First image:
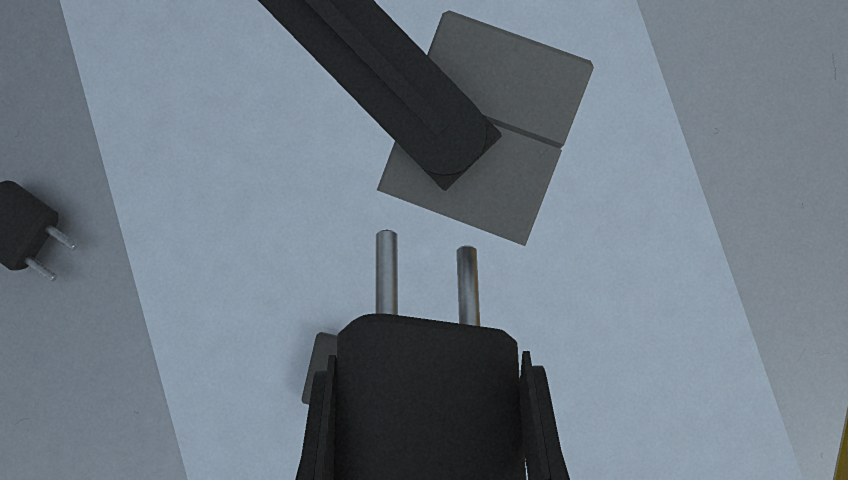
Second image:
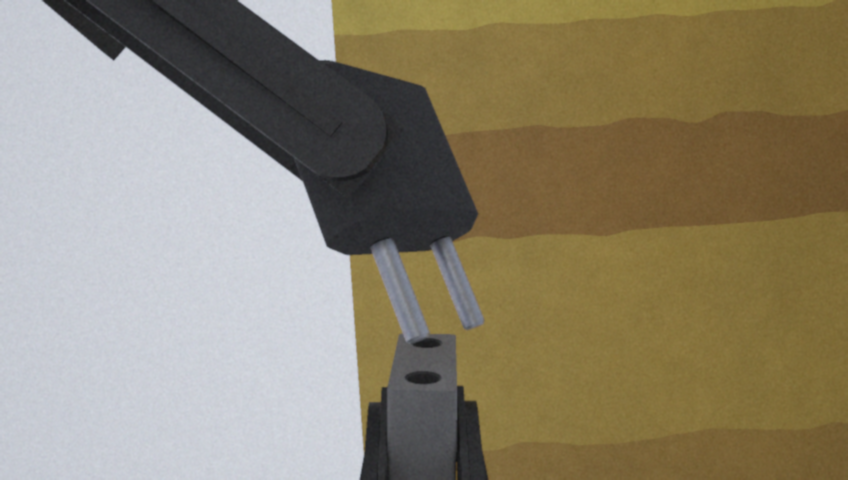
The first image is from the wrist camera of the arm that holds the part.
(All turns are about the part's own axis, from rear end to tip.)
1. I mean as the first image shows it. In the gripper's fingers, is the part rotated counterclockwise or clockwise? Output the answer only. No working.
clockwise
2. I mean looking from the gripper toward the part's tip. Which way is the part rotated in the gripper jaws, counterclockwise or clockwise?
clockwise
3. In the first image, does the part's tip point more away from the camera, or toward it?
away
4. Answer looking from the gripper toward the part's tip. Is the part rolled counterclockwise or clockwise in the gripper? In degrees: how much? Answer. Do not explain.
clockwise, 30.5°
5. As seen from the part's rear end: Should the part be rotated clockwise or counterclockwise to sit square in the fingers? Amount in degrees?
counterclockwise, 30.5°
